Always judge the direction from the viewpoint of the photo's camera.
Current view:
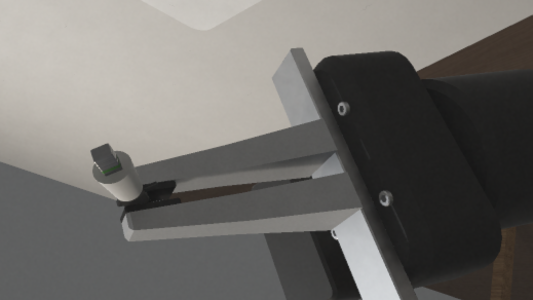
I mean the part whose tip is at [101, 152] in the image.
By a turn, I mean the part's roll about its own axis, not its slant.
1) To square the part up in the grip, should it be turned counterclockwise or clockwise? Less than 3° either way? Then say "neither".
clockwise

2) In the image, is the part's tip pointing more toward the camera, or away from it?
toward
